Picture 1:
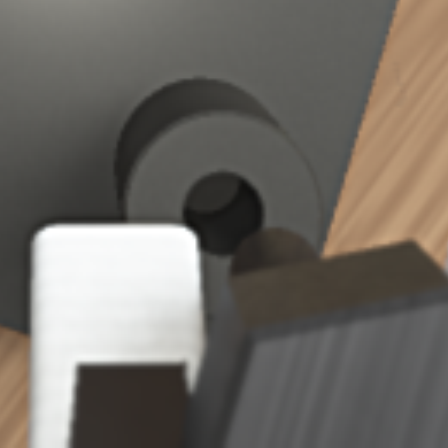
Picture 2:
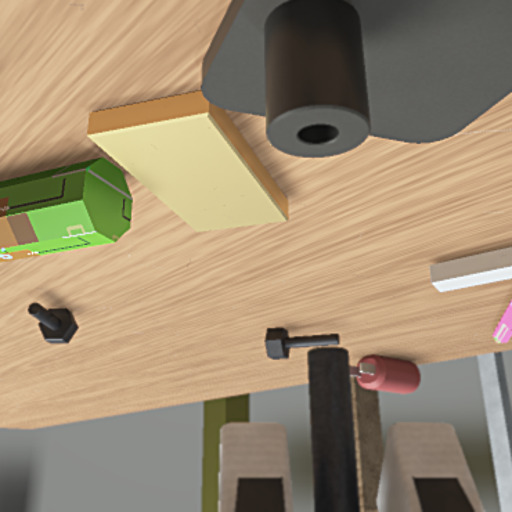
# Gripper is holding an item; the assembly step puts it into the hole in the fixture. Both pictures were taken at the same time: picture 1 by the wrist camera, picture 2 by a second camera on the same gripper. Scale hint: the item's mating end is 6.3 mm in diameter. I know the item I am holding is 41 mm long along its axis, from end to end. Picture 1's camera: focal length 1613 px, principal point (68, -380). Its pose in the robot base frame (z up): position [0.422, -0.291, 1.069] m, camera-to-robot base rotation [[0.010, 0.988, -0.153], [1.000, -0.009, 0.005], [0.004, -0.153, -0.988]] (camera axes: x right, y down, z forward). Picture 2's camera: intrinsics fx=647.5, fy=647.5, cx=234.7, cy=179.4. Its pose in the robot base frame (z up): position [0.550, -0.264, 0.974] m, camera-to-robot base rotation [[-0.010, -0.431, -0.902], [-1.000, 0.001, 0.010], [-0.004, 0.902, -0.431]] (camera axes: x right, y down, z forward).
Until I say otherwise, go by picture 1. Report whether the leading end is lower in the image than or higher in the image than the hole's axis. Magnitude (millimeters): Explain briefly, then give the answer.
Leading end at (275, 275), hole at (223, 215)
Gap along the axis ≈ 35.7 mm
Pushed straight in, it lands at (223, 176)
Its miss has a component of 39.1 px toward the top of the picture
Scale that way ≈ 11.73 px/mm
Offset = 39.1 / 11.73 = 3.3 mm
So: 3.3 mm higher

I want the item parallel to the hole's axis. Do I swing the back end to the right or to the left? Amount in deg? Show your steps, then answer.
Leading end at (275, 275)
30 mm back along its center line: (353, 424)
If it were straight, that would be at (355, 428)
The difference has a component of 2.3 px to the left
At about 20.49 px/mm, that's 2.3 / 20.49 = 0.1 mm
Its back end leans asin(0.1 / 30) = 0° that way
So: 0 degrees

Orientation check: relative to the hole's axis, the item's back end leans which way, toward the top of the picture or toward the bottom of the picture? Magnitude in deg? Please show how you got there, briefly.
Leading end at (275, 275)
30 mm back along its center line: (353, 424)
If it were straight, that would be at (355, 428)
The difference has a component of 3.7 px toward the top of the picture
At about 21.84 px/mm, that's 3.7 / 21.84 = 0.2 mm
Its back end leans asin(0.2 / 30) = 0° that way
So: 0 degrees
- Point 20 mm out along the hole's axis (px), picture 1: (248, 270)
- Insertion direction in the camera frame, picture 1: [0.00, 0.15, 0.99]
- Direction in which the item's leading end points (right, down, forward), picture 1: [0.00, 0.16, 0.99]
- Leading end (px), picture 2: (327, 350)
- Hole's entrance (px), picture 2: (318, 135)
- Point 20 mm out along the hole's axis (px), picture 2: (324, 245)
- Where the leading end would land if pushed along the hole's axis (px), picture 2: (315, 144)

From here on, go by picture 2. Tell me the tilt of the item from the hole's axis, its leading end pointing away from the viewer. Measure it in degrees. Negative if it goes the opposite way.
0

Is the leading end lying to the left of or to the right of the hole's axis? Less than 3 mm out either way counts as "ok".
ok
